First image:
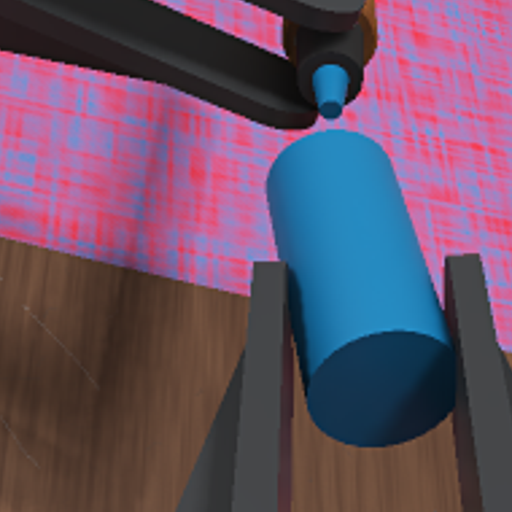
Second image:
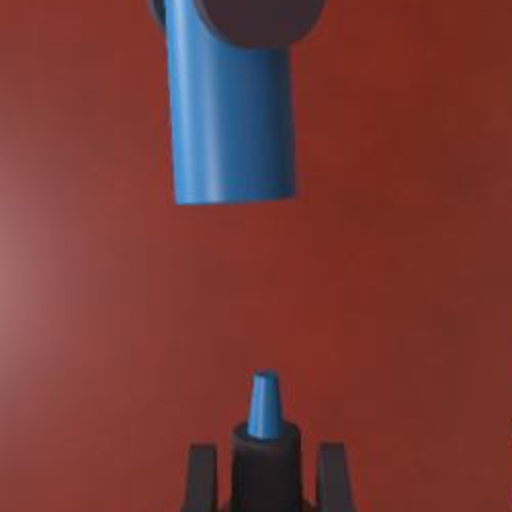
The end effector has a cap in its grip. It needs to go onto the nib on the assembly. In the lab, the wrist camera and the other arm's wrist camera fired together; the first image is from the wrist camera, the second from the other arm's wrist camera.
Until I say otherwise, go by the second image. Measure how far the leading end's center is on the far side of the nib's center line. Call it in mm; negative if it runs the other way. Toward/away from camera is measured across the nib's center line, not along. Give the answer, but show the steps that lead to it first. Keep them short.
The second image: leading end at (236, 201), nib at (266, 374)
The first image: leading end at (329, 183), nib at (331, 110)
Let g be the gap along the axis, d the offset away from the second image's camera, and s the offset to the right in the second image
s ≈ -3.6 mm
In the second image it looks 21.2 mm out along the axis: 0.94 g + 0.34 d + 0.01 s = 21.2
In the first image it looks -0.3 mm across the axis (right is positive): 0.94 d - 0.34 s = -0.3
Solving: g = 23.2 mm, d = -1.6 mm
Final answer: -1.6

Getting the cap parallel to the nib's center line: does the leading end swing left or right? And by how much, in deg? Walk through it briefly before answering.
Leading end at (236, 201)
10 mm back along its center line: (232, 119)
If it were straight, that would be at (236, 119)
The difference has a component of 3.8 px left
At about 8.21 px/mm, that's 3.8 / 8.21 = 0.5 mm
Its tail end leans asin(0.5 / 10) = 3° that way, so its leading end points right
Final answer: Left, 3°

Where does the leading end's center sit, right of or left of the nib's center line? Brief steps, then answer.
Leading end at (236, 201), nib at (266, 374)
Gap along the axis ≈ 23.1 mm
Pushed straight on, it lands at (238, 378)
Its miss has a component of 28.1 px left
Scale that way ≈ 7.72 px/mm
Offset = 28.1 / 7.72 = 3.6 mm
Final answer: Left

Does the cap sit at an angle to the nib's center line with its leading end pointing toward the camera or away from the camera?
Toward

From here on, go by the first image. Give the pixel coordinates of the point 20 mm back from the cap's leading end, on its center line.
(358, 290)

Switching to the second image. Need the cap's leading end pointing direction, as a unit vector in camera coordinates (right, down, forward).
[0.05, 0.99, 0.12]

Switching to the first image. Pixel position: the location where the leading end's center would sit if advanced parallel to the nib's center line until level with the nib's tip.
(328, 84)
